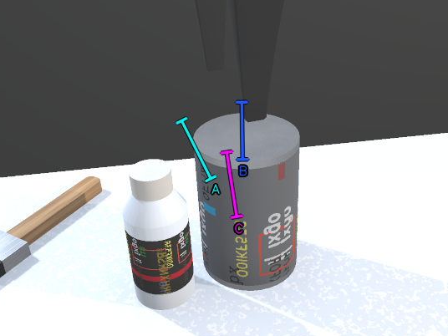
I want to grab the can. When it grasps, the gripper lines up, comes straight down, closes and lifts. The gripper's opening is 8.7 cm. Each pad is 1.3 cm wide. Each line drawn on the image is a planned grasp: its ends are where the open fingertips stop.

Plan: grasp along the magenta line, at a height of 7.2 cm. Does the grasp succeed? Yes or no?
Yes
